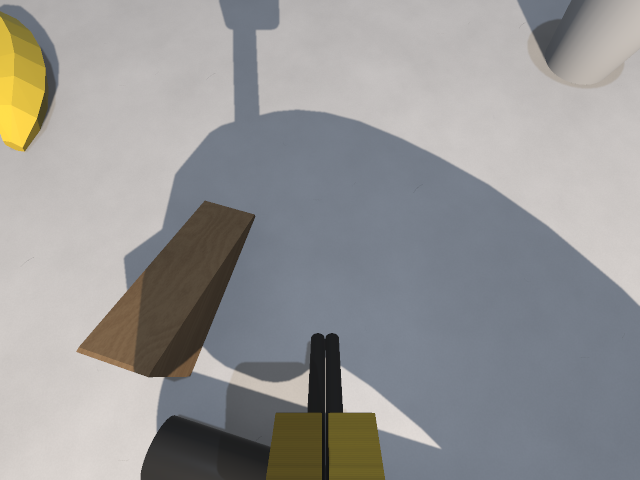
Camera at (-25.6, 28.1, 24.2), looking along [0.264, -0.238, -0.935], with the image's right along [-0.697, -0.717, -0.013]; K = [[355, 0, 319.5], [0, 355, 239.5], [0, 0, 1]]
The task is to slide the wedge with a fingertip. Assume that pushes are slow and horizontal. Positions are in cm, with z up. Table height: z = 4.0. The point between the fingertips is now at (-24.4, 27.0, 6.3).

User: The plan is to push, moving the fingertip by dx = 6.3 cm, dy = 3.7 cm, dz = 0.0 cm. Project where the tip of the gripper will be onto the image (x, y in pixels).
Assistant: (187, 300)

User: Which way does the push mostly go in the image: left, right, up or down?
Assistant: left

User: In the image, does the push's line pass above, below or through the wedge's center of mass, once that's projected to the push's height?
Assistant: Through it

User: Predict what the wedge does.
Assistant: It slides along with almost no turn.

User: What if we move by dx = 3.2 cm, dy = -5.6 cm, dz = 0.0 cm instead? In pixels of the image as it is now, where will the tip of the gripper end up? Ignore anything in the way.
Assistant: (356, 223)

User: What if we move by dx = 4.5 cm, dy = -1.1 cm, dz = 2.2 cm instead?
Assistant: (274, 248)

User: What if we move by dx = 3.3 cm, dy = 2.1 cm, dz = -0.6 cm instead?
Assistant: (250, 322)

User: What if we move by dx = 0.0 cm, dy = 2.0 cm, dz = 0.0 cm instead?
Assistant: (294, 370)

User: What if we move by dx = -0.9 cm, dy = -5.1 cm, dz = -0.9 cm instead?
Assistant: (403, 285)
